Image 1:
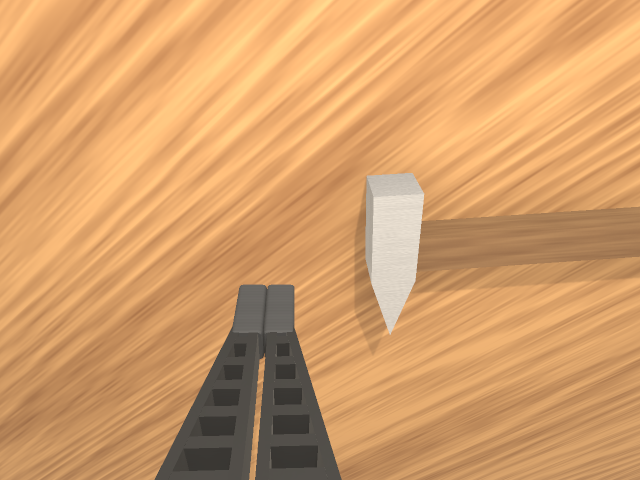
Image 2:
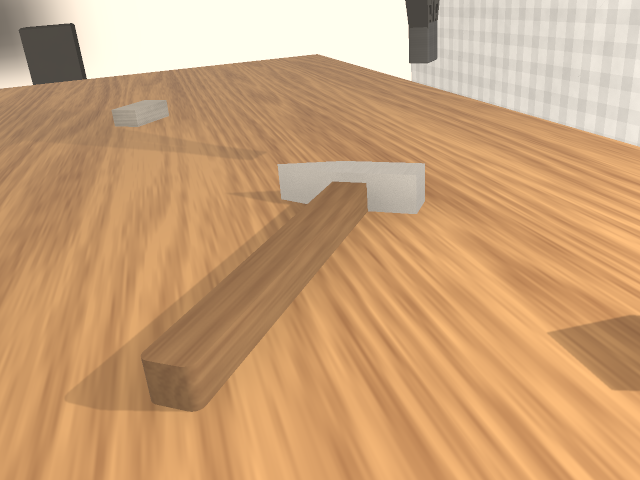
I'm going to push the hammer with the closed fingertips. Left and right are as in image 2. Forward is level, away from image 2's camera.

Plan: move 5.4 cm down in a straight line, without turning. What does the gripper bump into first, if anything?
Nothing
